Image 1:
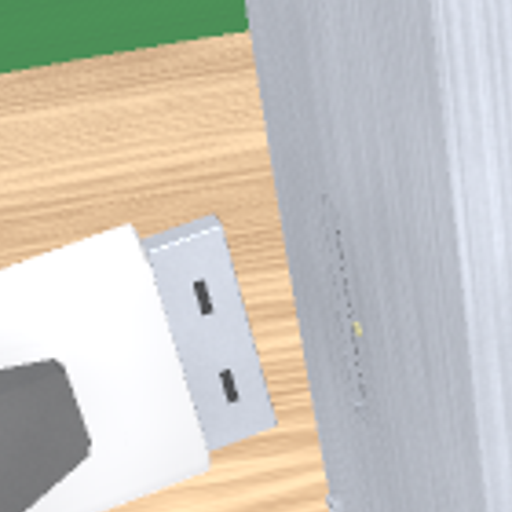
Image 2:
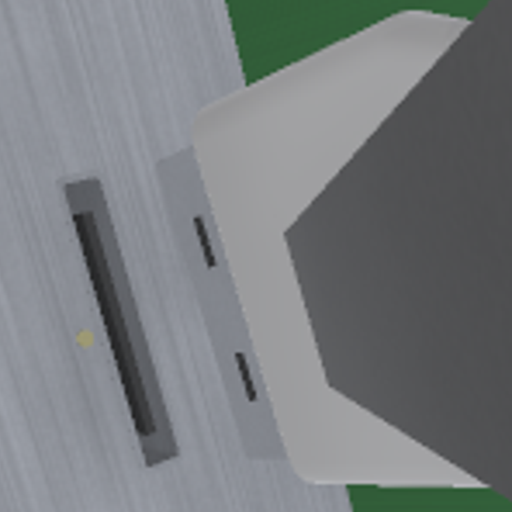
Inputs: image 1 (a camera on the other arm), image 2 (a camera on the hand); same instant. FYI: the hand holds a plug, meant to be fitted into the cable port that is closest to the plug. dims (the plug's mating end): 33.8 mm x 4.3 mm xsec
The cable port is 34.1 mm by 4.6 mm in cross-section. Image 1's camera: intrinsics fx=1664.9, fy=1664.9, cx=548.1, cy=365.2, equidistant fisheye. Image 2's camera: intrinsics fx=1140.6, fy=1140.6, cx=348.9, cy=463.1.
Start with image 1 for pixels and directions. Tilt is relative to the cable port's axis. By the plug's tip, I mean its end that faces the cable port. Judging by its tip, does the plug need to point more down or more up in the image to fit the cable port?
down
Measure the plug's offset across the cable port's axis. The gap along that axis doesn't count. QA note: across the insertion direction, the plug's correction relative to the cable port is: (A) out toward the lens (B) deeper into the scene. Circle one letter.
A
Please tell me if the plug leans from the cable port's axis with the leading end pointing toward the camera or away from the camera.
Toward
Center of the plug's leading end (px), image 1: (247, 322)
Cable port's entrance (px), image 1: (345, 312)
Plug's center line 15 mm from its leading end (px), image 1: (146, 360)
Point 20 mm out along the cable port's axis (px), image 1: (209, 356)
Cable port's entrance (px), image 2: (123, 325)
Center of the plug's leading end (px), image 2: (216, 309)
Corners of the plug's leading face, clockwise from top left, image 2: (153, 162), (186, 155), (275, 446), (245, 459)
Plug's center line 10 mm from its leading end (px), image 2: (266, 299)
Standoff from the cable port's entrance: 12.6 mm
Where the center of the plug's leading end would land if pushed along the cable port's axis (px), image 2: (163, 312)
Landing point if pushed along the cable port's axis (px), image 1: (330, 295)
